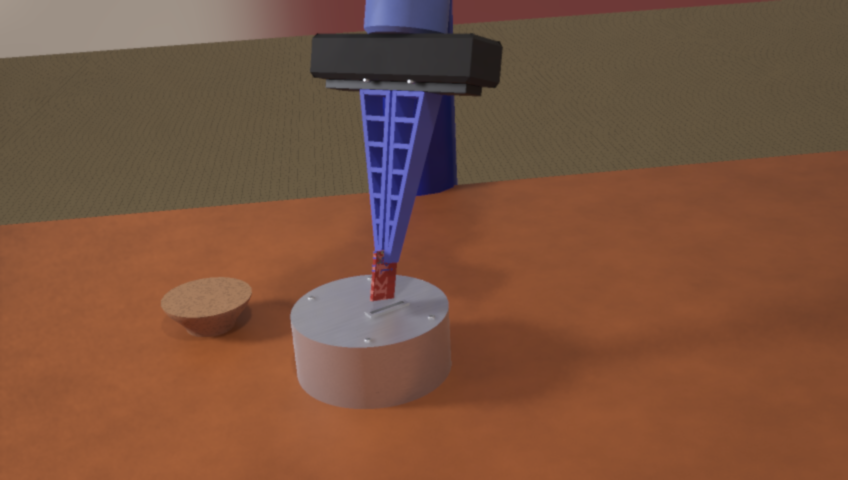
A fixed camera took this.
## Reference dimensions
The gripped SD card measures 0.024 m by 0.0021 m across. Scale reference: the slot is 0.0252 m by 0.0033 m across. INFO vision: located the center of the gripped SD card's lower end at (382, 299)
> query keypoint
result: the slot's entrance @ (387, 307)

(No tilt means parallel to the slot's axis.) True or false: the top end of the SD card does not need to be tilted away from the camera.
True
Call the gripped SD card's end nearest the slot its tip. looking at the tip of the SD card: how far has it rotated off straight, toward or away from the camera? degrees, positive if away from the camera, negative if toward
-17.6°
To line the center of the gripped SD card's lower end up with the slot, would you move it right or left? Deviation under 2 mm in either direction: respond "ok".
Right
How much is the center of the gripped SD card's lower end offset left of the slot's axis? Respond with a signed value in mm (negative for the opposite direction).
2.8
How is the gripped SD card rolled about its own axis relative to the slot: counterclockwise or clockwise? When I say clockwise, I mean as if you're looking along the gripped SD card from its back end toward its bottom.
Counterclockwise
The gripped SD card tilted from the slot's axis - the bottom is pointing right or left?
Left
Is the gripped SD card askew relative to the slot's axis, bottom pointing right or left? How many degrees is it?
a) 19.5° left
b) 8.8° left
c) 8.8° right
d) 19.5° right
b
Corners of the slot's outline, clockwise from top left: (369, 312), (402, 300), (404, 302), (371, 313)
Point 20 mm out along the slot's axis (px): (385, 279)
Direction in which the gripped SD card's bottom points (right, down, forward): [-0.08, 0.99, 0.09]
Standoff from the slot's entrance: 6.5 mm
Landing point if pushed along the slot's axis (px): (382, 308)
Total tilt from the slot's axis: 19.6°
